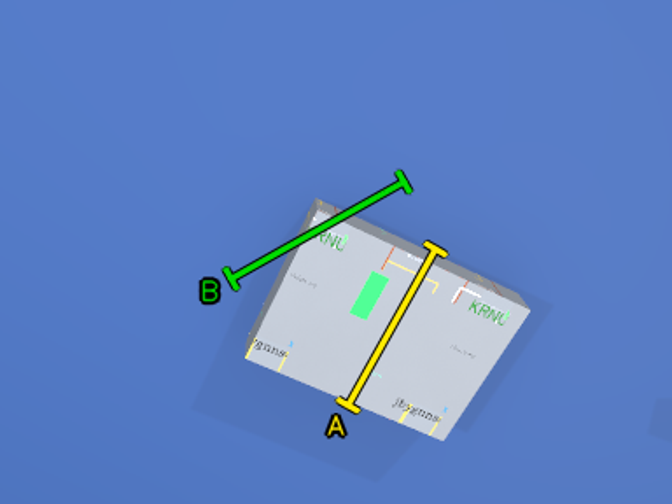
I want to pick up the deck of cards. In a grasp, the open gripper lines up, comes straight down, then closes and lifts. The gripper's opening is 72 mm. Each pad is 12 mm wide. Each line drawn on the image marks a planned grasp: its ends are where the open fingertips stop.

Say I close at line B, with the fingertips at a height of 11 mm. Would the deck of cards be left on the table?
Yes
